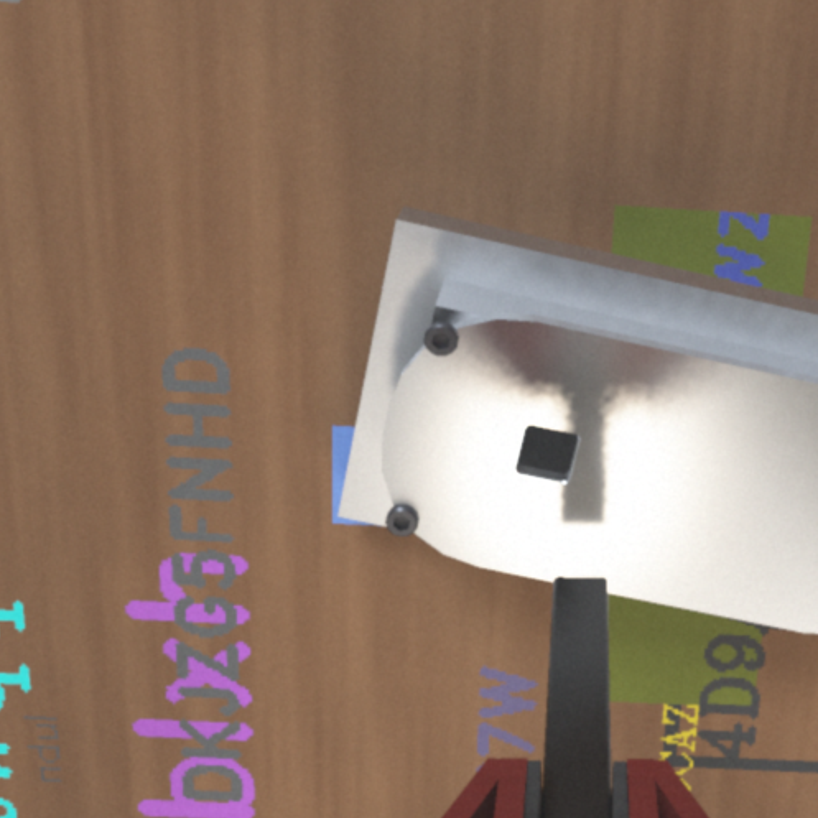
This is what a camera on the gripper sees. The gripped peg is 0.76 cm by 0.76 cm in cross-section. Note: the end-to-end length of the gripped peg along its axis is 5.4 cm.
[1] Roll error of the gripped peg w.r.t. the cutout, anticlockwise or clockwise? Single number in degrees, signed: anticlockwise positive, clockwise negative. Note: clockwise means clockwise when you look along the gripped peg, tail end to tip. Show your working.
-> Across its tip, its midline runs from (553, 599) to (607, 600)
Matched to the cutout, that would run from (553, 594) to (606, 605)
So it's rolled about 12° anticlockwise
=> 12
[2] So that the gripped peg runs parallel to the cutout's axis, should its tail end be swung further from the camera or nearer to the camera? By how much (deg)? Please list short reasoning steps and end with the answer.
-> If it were straight, the gripped peg would be seen about 33° from end-on
It's seen about 33° from end-on
Its tail end leans 33 - 33 = 0°
=> 0 degrees
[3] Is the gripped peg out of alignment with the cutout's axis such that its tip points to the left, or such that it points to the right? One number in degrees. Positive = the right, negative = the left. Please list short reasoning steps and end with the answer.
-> Tip at (580, 600)
30 mm back along its center line: (577, 742)
If it were straight, that would be at (577, 742)
The difference has a component of 0.2 px to the left
At about 8.45 px/mm, that's 0.2 / 8.45 = 0.0 mm
Its tail end leans asin(0.0 / 30) = 0° that way
=> 0
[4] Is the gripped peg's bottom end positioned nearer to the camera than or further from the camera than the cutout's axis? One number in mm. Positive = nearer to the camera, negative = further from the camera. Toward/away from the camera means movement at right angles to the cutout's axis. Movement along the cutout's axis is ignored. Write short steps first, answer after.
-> Tip at (580, 600), cutout at (547, 454)
Gap along the axis ≈ 14.5 mm
Pushed straight in, it lands at (580, 546)
Its miss has a component of 91.2 px further from the camera
Scale that way ≈ 5.95 px/mm
Offset = 91.2 / 5.95 = 15.3 mm
=> -15.3
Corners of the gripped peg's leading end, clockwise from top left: (553, 576), (607, 576), (606, 623), (552, 623)
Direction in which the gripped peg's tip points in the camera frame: [-0.01, -0.31, 0.95]
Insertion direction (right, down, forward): [-0.01, -0.31, 0.95]
